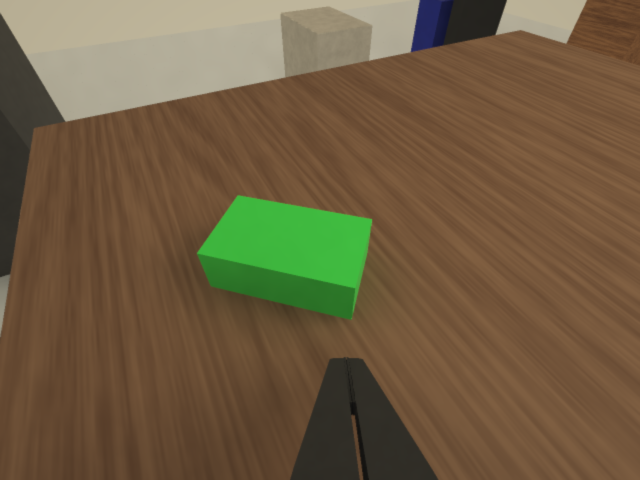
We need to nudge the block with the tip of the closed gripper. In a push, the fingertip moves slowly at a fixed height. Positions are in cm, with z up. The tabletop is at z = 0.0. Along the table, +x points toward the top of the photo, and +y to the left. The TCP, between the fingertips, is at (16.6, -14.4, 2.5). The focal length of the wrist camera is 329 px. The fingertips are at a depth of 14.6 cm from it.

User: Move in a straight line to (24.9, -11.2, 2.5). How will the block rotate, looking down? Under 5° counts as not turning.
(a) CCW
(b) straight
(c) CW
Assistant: a
